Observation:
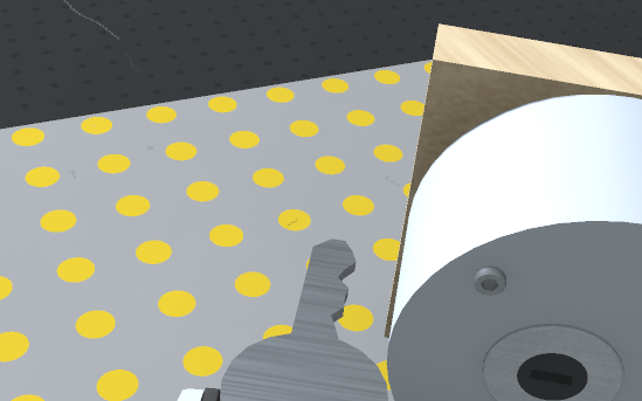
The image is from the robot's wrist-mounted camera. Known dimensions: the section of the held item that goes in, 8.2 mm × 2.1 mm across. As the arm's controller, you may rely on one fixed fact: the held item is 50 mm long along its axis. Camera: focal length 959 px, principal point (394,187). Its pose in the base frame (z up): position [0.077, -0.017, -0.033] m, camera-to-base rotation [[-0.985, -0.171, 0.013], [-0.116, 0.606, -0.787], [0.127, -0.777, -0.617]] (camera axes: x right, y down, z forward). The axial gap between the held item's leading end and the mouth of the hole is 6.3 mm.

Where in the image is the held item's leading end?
(337,244)
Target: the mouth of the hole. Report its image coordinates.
(552,377)
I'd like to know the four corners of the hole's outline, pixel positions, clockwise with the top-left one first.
(532,368), (575,376), (572,385), (529,378)
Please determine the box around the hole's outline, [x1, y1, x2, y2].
[529, 368, 575, 385]
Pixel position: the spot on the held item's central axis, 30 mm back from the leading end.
(312,363)
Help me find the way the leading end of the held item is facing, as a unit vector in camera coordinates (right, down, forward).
[0.08, -0.55, 0.83]
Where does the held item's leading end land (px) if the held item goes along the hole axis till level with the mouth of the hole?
(343,221)
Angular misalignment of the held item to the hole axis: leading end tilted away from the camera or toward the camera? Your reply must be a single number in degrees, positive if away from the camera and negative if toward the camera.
+4.0
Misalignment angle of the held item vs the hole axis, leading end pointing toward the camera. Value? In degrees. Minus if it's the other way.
-4.0
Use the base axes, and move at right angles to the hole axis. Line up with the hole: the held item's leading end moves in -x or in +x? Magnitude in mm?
-x, 46.0 mm
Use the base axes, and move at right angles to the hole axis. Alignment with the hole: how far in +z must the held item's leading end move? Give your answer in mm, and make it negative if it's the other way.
-31.4
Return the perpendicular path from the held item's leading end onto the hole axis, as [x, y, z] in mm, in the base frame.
[-46.0, -0.1, -31.4]
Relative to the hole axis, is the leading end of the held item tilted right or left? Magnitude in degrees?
left, 1.7 degrees
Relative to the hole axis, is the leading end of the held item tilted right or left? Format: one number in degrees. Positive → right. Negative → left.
-1.7
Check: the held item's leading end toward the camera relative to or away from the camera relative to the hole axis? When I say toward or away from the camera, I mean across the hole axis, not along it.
toward
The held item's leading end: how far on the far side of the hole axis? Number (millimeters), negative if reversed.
-35.8
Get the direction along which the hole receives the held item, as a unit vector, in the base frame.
[0.00, -1.00, 0.00]
